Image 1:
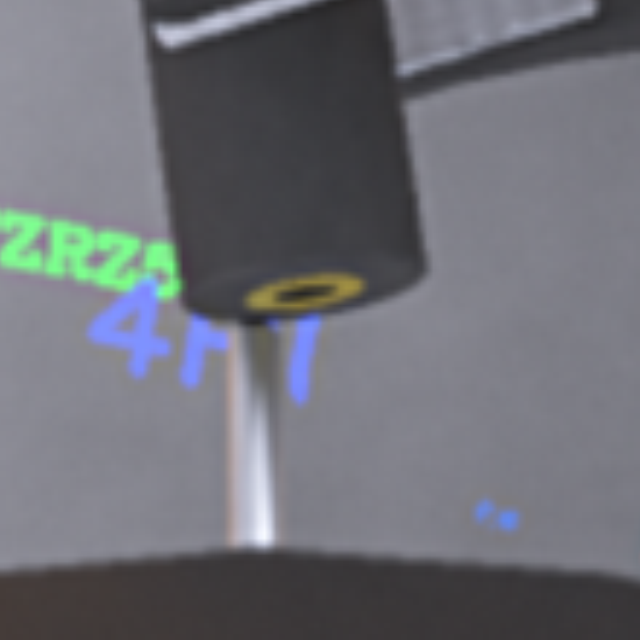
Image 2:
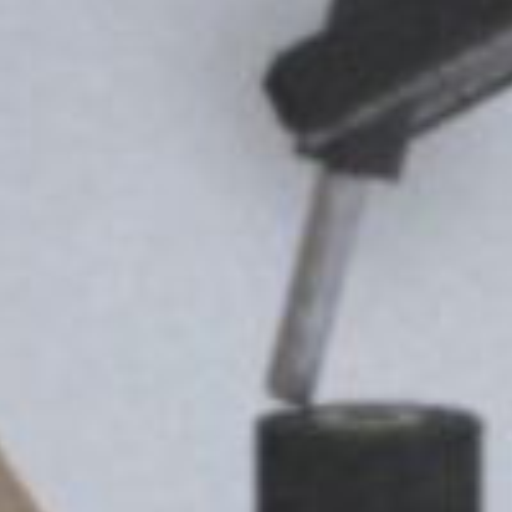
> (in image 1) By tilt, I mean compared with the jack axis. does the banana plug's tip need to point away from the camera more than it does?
no

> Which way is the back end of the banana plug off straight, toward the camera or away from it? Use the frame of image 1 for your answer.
Toward the camera, by 14°.

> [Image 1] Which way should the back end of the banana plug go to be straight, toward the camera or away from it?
Away from the camera, by 14°.

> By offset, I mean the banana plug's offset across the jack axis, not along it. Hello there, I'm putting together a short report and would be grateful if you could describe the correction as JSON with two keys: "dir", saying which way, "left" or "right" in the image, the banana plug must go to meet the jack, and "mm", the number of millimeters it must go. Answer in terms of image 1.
{"dir": "right", "mm": 3.8}

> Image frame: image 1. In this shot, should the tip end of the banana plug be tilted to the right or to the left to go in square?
It should be tilted to the left.

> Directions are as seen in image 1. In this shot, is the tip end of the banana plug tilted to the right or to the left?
It's tilted to the right.

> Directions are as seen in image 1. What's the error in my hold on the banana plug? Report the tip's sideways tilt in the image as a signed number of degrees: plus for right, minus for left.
7°

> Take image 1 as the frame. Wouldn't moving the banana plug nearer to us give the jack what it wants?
Yes

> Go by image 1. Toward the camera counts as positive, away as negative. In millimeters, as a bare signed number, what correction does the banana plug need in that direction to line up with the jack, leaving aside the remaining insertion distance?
6.9

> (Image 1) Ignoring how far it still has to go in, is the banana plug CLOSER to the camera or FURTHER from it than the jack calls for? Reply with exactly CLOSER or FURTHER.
FURTHER
